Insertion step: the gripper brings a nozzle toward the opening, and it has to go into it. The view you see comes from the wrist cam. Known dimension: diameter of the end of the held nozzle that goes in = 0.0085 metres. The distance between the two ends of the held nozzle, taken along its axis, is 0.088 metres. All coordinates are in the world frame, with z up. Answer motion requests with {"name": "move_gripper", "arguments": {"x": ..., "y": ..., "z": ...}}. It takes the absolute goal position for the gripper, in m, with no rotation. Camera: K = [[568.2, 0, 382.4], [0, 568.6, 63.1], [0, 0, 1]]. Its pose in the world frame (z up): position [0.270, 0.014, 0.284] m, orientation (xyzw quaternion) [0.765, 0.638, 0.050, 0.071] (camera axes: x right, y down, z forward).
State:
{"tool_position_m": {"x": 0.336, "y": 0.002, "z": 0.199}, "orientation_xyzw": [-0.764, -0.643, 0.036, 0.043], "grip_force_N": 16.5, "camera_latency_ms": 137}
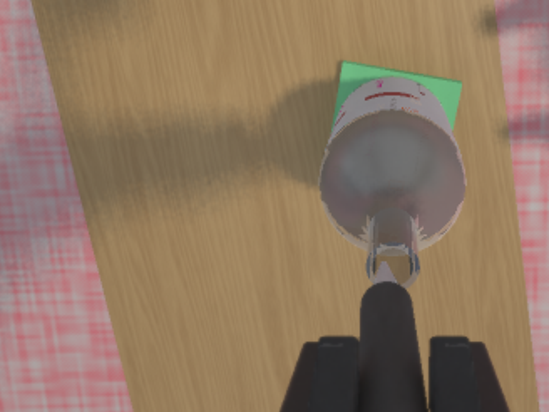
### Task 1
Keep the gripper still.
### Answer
{"name": "move_gripper", "arguments": {"x": 0.336, "y": 0.002, "z": 0.199}}
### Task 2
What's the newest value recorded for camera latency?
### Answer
137 ms
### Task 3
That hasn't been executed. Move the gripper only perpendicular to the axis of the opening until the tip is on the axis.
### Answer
{"name": "move_gripper", "arguments": {"x": 0.339, "y": 0.004, "z": 0.199}}
